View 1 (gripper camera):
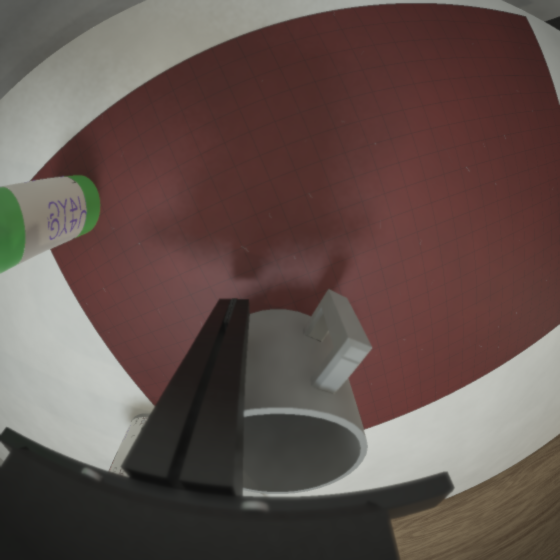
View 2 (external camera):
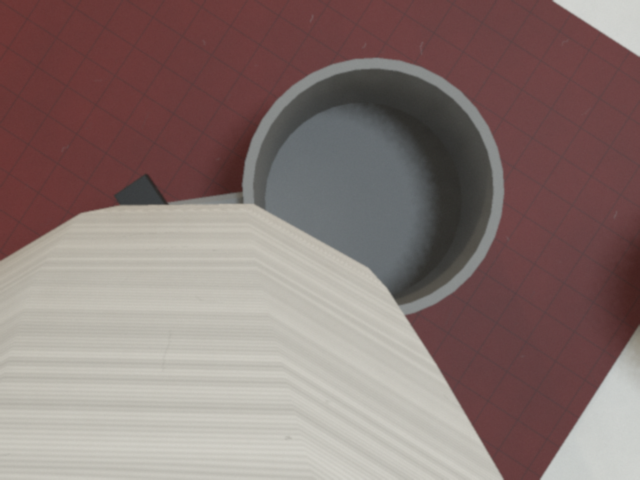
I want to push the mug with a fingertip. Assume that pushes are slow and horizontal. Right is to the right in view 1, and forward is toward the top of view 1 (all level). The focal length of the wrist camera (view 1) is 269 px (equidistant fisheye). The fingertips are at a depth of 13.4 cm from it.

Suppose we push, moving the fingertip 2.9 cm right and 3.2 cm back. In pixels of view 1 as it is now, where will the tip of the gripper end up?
(291, 355)

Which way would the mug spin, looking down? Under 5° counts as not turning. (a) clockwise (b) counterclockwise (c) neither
a
